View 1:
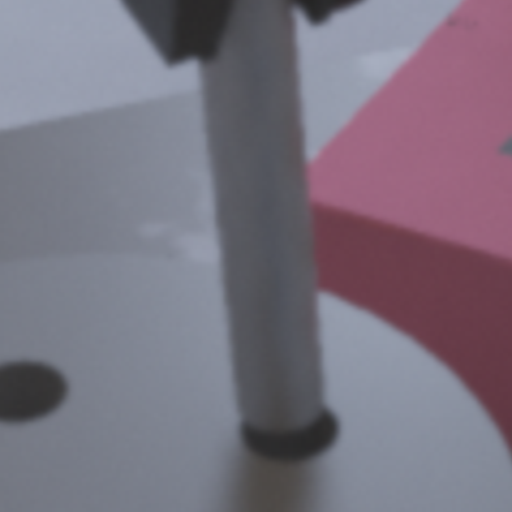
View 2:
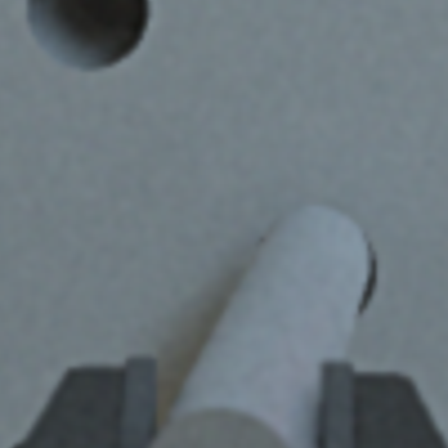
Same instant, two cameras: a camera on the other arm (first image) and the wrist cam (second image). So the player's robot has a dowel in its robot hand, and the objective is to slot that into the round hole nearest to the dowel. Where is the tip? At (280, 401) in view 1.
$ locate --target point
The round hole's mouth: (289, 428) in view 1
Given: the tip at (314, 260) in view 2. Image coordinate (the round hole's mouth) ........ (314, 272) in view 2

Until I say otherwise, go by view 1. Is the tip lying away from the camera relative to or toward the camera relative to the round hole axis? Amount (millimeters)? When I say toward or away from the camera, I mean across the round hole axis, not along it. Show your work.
View 1: tip at (280, 401), round hole at (289, 428)
View 2: tip at (314, 260), round hole at (314, 272)
Let g be the gap along the axis, d the offset away from view 1's camera, and s the offset to the right in view 1
s ≈ -0.6 mm
In view 1 it looks 2.0 mm out along the axis: 0.76 g + 0.65 d = 2.0
In view 2 it looks -0.7 mm out along the axis: 0.21 g - 0.85 d + 0.48 s = -0.7
Solving: g = 1.8 mm, d = 0.9 mm
Answer: 0.9 mm away
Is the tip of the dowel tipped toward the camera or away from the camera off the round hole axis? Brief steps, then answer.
If it were straight, the dowel would be seen about 50° from end-on
It's seen about 48° from end-on
Its tail end leans 50 - 48 = 2° toward the camera, so its tip points away from the camera
Answer: Away
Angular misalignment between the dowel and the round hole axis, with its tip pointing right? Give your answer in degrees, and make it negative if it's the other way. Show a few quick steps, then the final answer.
Tip at (280, 401)
30 mm back along its center line: (247, 56)
If it were straight, that would be at (272, 46)
The difference has a component of 24.2 px left
At about 15.46 px/mm, that's 24.2 / 15.46 = 1.6 mm
Its tail end leans asin(1.6 / 30) = 3° that way, so its tip points right
Answer: 3
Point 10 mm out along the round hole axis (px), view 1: (287, 320)
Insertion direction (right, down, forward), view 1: [0.04, 0.81, 0.59]
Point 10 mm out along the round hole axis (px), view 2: (310, 311)
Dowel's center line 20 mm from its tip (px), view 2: (280, 343)
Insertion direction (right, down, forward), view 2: [0.04, -0.04, 1.00]
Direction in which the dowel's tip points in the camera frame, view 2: [0.11, -0.04, 0.99]
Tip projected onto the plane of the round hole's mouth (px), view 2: (315, 254)
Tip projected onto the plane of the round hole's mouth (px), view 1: (281, 420)
